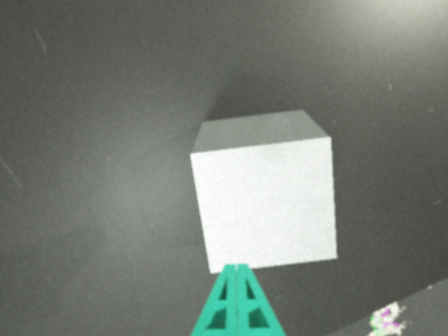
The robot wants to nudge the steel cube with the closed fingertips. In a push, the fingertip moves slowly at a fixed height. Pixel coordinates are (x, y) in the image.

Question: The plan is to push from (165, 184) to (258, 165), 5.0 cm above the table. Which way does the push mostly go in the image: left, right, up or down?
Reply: right

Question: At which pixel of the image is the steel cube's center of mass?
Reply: (261, 182)

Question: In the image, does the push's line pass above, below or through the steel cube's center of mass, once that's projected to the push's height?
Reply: Above it

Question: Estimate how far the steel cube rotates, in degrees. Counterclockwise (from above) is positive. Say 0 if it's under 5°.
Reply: -26
